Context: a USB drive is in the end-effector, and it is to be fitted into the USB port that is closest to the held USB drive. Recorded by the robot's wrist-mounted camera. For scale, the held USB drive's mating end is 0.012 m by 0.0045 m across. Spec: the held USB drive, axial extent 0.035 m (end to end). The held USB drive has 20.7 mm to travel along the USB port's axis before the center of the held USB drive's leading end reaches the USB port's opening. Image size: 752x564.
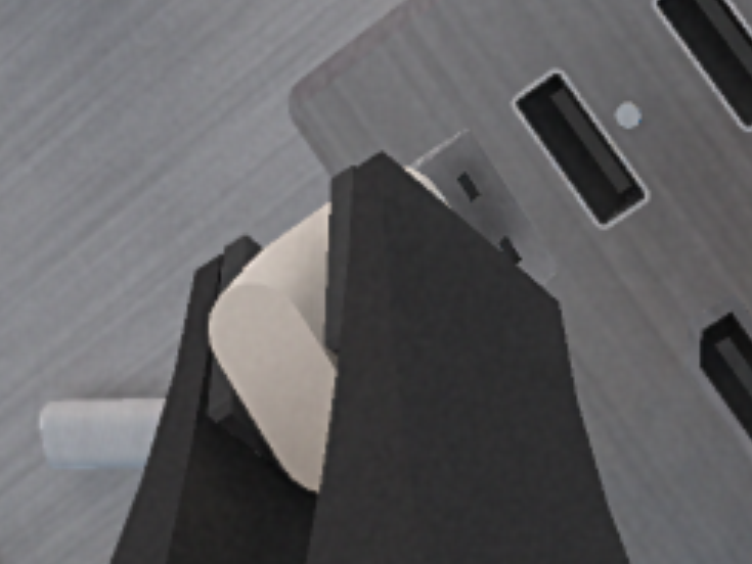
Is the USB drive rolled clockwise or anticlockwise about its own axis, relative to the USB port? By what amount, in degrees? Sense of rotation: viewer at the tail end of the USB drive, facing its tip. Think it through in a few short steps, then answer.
Across its tip, its midline runs from [445, 140] to [536, 281]
Matched to the USB port, that would run from [442, 142] to [539, 279]
So it's rolled about 3° clockwise
=> clockwise, 3°
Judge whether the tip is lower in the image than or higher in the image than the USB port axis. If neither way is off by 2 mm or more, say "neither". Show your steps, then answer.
Tip at [490, 210], USB port at [579, 148]
Gap along the axis ≈ 20.7 mm
Pushed straight in, it lands at [574, 140]
Its miss has a component of 8.0 px toward the top of the picture
Scale that way ≈ 11.94 px/mm
Offset = 8.0 / 11.94 = 0.7 mm
=> neither
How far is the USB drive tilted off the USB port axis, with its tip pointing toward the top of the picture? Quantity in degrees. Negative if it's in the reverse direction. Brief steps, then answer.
Tip at [490, 210]
30 mm back along its center line: [327, 354]
If it were straight, that would be at [325, 351]
The difference has a component of 3.0 px toward the bottom of the picture
At about 16.19 px/mm, that's 3.0 / 16.19 = 0.2 mm
Its tail end leans asin(0.2 / 30) = 0° that way
=> 0
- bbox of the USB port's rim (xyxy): [513, 70, 647, 226]
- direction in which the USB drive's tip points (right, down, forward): [0.38, -0.10, 0.92]
